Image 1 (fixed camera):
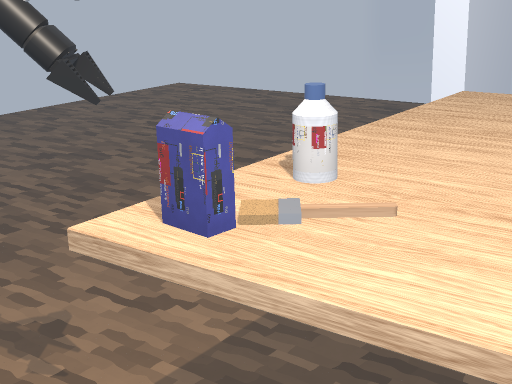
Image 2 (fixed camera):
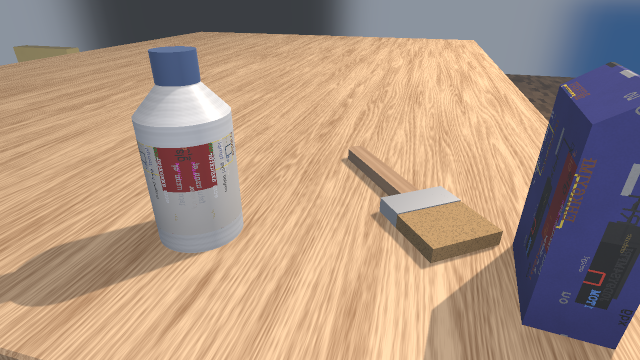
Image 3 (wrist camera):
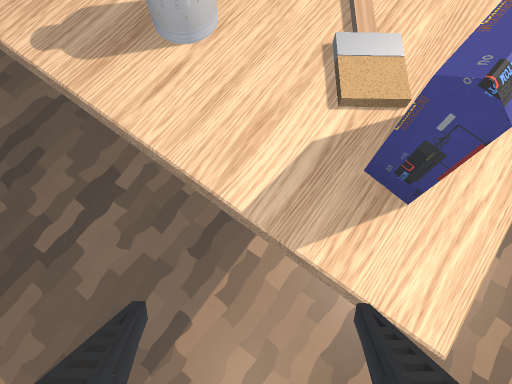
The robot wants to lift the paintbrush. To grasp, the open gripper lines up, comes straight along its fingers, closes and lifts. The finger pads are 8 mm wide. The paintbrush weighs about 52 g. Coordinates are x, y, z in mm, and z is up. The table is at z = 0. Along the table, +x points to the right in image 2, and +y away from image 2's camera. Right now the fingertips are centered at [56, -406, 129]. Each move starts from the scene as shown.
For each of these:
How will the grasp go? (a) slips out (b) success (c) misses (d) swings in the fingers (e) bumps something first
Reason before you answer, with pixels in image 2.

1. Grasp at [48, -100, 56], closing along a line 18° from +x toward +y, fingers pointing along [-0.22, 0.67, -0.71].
Open fingertips: [350, 131] and [421, 123]
Their height above the table: 56 mm
Way in: clear.
Between the pads: nothing. They close 57 mm to the side of it.
Answer: c

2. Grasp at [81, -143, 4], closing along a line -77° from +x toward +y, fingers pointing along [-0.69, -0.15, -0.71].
Open fingertips: [410, 183] and [450, 224]
Their height above the table: 4 mm
Way in: a finger hits the paintbrush at [468, 214].
Answer: e
